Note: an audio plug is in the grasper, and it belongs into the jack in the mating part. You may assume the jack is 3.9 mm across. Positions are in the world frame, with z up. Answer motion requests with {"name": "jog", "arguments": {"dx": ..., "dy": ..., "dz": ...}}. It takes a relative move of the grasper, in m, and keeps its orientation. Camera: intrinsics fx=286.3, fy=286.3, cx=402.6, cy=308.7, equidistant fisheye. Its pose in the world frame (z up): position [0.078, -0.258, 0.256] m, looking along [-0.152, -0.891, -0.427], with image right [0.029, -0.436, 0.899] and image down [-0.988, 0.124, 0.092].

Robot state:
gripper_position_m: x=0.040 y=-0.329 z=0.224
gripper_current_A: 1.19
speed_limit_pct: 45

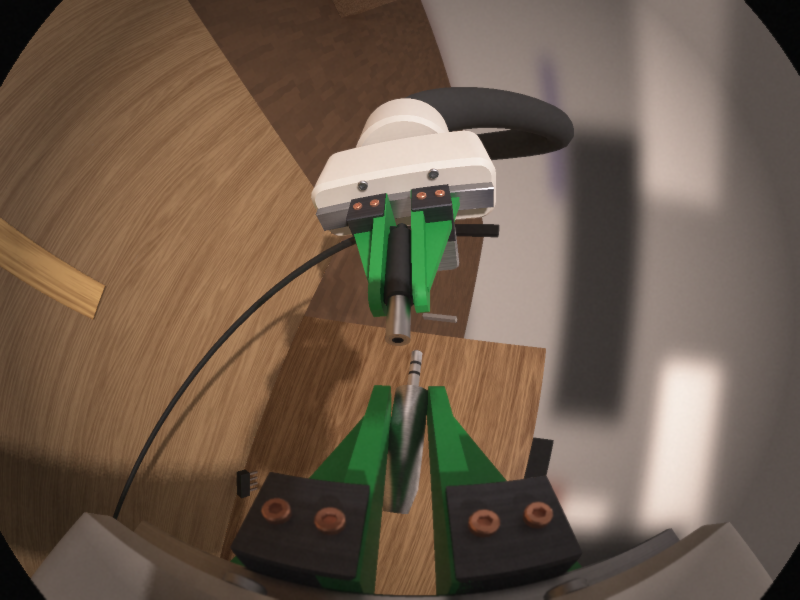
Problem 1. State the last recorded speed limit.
45%
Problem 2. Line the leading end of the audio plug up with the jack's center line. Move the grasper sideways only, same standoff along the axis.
{"name": "jog", "arguments": {"dx": 0.002, "dy": 0.004, "dz": -0.005}}
